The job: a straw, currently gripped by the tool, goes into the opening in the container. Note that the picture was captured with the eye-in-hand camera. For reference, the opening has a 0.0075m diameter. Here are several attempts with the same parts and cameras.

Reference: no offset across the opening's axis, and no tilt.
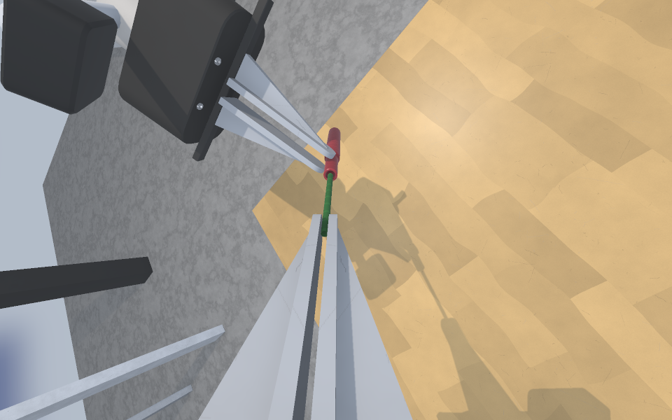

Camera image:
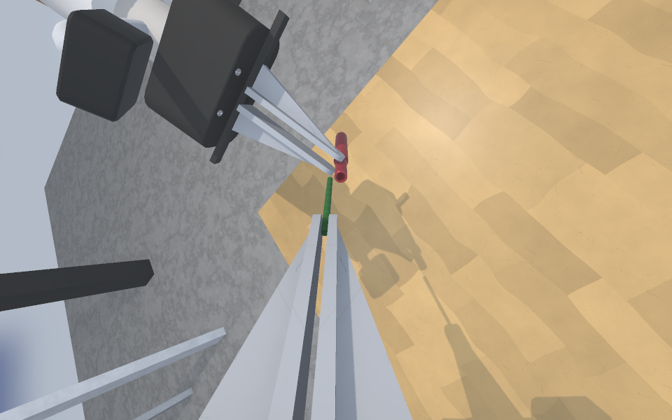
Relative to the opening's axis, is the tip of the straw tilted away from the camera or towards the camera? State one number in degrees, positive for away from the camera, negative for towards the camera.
+2
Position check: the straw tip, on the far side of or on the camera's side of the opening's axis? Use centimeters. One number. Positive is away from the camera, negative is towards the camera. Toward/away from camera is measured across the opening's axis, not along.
-0.31

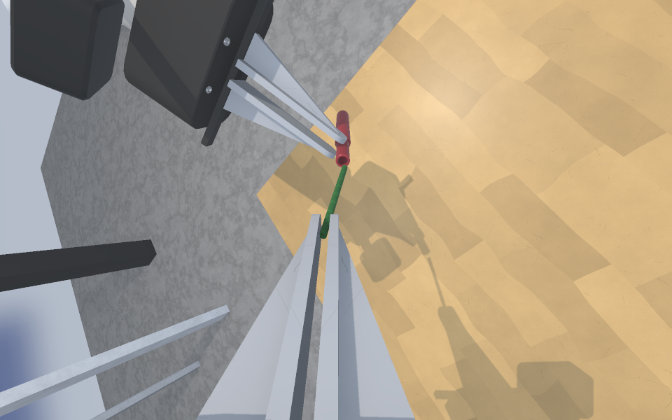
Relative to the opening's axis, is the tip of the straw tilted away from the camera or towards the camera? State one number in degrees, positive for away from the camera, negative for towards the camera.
-3
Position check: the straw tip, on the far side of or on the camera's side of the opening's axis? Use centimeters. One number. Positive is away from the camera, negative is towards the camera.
+0.23

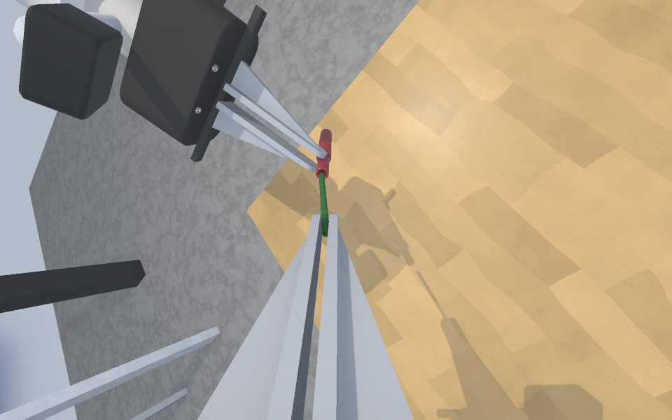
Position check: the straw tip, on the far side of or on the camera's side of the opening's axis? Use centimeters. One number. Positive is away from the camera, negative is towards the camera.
-0.46

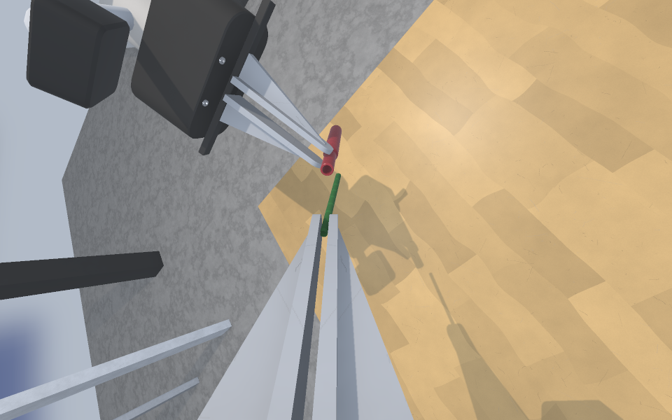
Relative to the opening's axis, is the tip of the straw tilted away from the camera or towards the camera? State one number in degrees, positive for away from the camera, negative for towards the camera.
-1

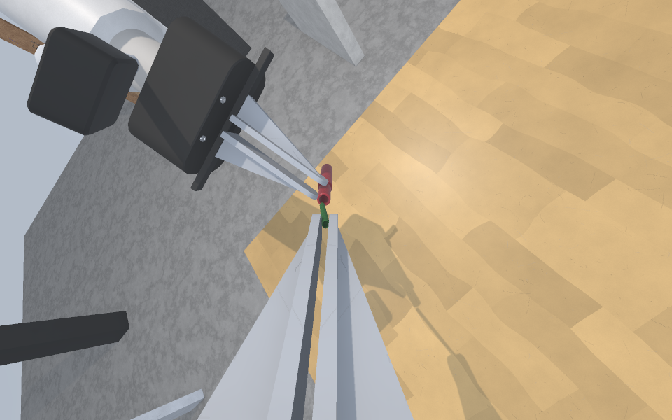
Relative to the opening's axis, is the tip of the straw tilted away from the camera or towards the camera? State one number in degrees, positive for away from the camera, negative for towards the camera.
+12
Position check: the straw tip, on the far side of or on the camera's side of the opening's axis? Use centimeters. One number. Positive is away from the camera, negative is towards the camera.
+0.36

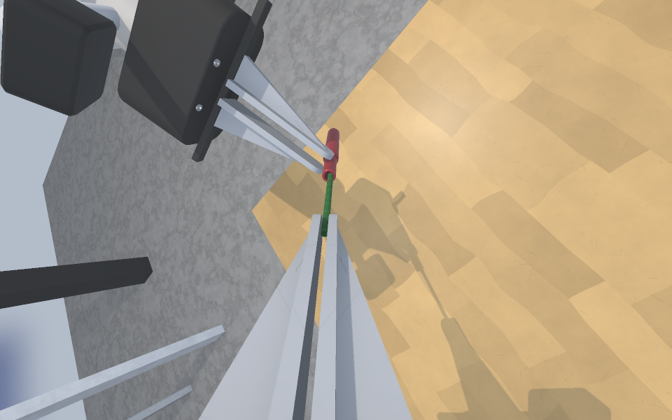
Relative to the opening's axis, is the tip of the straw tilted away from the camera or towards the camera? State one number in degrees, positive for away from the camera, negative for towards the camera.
0
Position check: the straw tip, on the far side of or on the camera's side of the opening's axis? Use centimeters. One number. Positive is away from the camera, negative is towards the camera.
-0.12

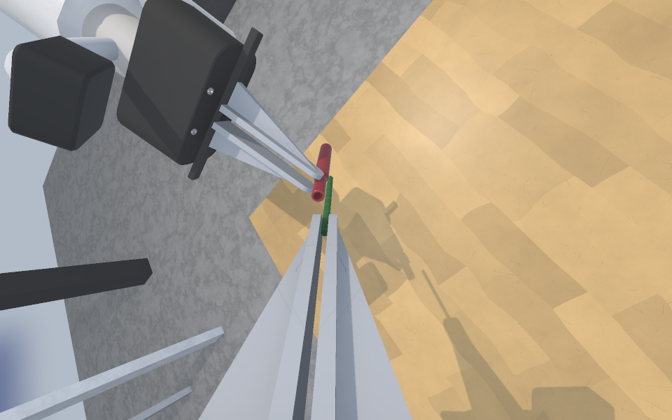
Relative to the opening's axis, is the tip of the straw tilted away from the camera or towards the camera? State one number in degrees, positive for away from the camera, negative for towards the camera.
+2
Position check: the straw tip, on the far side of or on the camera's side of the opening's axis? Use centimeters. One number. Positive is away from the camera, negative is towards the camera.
-1.73
